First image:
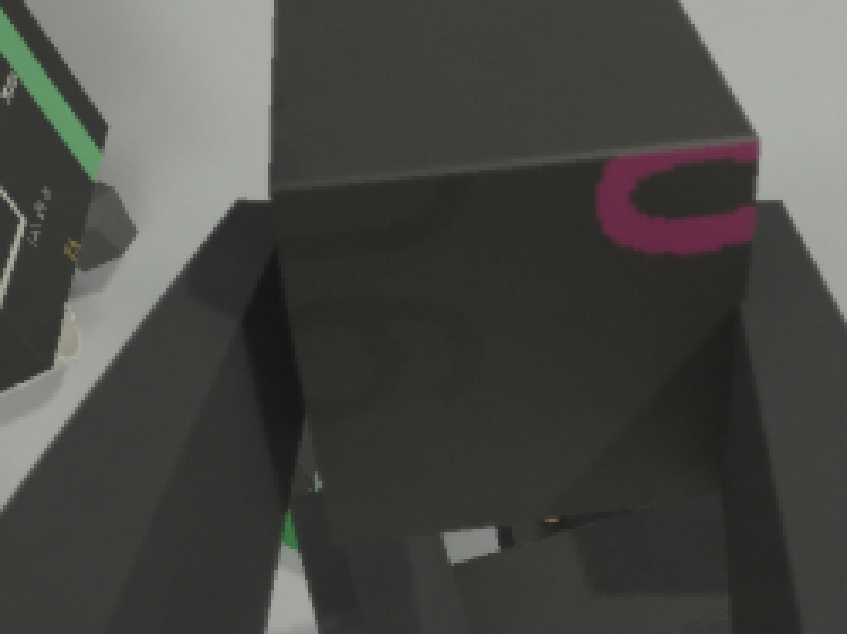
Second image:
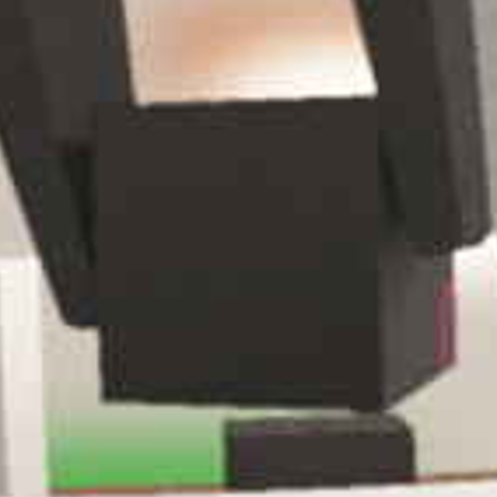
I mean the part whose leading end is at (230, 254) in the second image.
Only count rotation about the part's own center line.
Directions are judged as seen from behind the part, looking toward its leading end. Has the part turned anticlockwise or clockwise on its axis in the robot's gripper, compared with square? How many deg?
Anticlockwise, 11.4°
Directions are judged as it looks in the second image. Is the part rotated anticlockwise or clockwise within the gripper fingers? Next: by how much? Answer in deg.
Clockwise, 11.4°
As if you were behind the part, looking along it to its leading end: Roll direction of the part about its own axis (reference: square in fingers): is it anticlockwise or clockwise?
Anticlockwise
